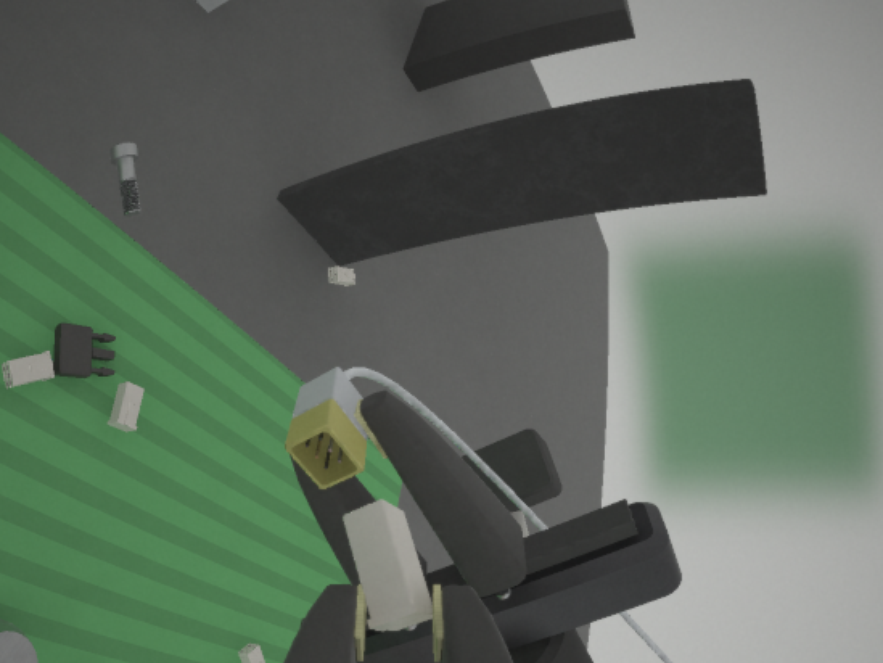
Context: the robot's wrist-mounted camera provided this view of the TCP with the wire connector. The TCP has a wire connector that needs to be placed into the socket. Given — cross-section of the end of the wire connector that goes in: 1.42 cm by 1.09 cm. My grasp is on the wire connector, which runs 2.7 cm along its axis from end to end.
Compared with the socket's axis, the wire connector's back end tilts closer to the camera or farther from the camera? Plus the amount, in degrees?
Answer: 24.7 deg farther
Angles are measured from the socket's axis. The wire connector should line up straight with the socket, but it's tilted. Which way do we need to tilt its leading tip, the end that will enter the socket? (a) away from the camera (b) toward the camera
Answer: a
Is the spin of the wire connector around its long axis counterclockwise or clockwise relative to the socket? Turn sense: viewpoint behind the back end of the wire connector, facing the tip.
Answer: clockwise
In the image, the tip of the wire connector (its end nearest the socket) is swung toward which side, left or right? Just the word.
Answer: left
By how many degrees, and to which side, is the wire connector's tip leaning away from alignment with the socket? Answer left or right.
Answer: 20.8 degrees, left
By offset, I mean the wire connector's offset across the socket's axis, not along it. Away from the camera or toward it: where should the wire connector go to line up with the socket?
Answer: Toward it
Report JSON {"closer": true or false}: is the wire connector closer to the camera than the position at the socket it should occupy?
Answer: {"closer": false}
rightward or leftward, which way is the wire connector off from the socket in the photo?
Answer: rightward
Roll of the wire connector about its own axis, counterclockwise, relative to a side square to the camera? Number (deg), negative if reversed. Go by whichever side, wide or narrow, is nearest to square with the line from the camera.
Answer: +19.3
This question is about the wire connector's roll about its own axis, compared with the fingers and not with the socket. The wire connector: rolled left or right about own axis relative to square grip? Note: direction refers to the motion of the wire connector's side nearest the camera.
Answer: left
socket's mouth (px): [324, 459]
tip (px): [373, 513]
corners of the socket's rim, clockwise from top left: [289, 448], [326, 430], [359, 470], [322, 486]
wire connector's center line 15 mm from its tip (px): [390, 572]
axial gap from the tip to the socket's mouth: 15.1 mm
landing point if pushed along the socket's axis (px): [376, 472]
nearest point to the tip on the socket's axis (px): [317, 499]
